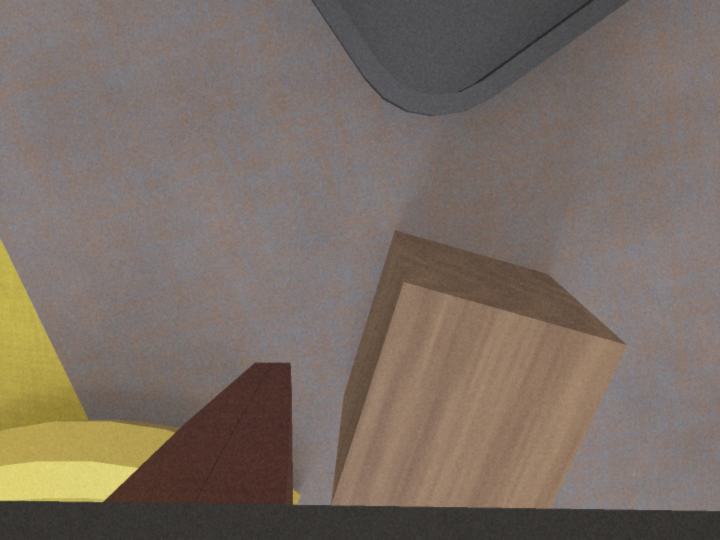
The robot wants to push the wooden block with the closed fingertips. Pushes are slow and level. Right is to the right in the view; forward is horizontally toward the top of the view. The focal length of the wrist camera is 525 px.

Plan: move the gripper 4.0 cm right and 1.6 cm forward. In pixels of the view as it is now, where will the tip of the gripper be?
(408, 323)

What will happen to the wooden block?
It slides, and turns clockwise by about 20° (seen from above).
